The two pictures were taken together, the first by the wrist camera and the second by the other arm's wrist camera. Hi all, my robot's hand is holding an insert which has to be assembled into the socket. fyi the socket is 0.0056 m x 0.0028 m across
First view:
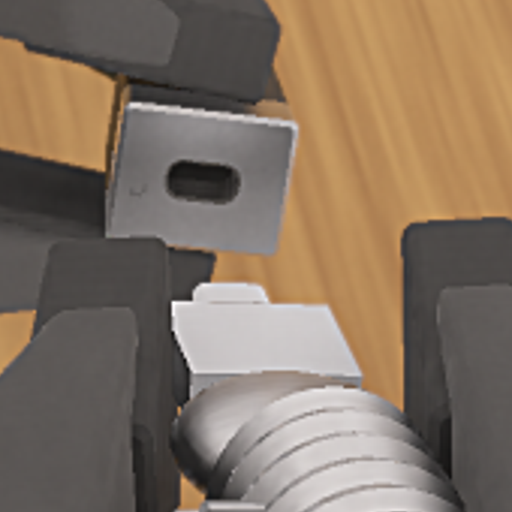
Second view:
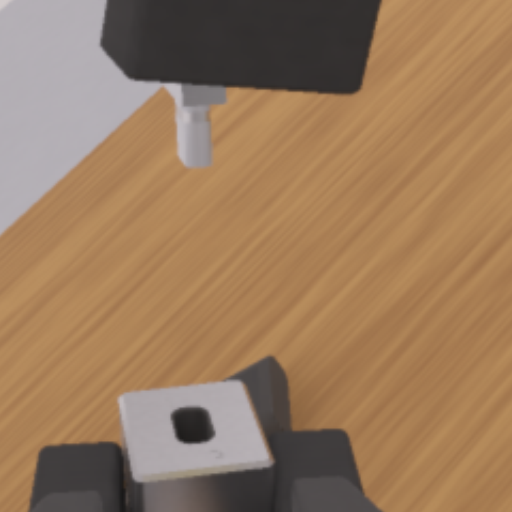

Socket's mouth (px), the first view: (202, 182)
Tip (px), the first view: (227, 297)
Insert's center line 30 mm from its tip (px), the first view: (323, 502)
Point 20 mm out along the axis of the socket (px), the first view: (217, 264)
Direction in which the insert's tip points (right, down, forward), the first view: [-0.27, -0.11, 0.96]
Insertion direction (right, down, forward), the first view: [-0.17, -0.09, 0.98]
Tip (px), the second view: (195, 160)
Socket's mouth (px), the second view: (192, 424)
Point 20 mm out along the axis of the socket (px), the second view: (183, 203)
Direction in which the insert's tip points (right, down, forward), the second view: [0.04, 0.97, 0.25]
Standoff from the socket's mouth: 23 mm
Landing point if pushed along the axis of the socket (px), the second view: (205, 418)
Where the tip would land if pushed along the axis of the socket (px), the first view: (209, 197)
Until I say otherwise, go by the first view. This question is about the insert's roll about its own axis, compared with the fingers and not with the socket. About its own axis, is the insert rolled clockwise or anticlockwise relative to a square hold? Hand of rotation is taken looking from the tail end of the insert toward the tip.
Clockwise
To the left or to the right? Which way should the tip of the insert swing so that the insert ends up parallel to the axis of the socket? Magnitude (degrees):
Right, 6 degrees
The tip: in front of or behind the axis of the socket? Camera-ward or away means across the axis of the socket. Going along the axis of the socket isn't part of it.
Behind
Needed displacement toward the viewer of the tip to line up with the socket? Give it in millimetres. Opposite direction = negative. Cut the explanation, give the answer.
1
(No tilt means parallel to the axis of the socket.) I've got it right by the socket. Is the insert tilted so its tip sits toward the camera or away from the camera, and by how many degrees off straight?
Tip toward the camera, 2°
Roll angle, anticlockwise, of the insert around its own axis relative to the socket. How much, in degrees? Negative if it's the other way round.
2
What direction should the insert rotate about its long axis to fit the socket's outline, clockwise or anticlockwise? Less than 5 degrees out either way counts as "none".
none
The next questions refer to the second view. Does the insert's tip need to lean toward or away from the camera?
It needs to lean away from the camera.
